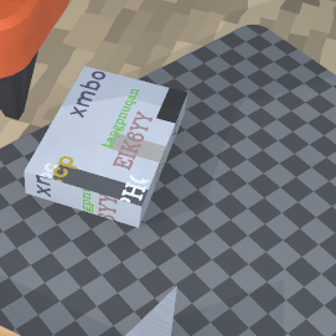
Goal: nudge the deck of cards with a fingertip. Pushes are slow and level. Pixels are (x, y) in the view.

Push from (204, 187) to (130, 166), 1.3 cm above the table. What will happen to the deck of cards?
It slides, and turns clockwise by about 10° (seen from above).
